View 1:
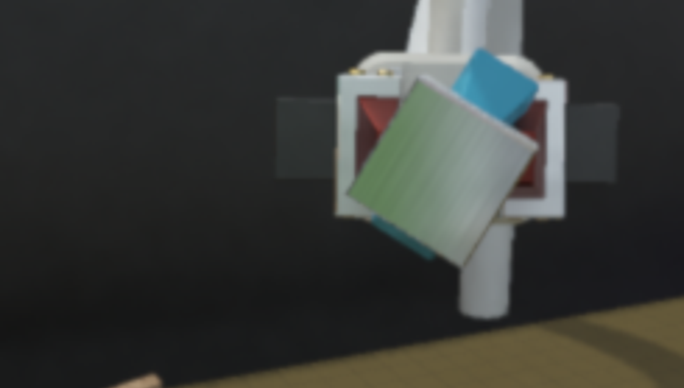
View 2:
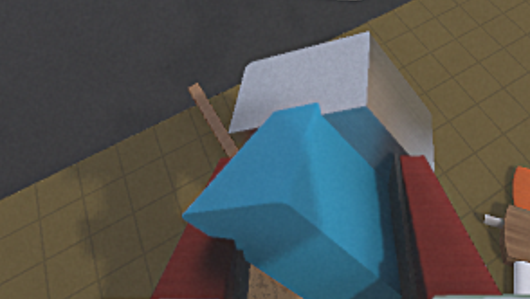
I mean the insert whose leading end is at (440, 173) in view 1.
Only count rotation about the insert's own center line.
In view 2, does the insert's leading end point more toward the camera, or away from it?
Away
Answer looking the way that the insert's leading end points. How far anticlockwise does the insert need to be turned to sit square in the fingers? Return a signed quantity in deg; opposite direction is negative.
-30
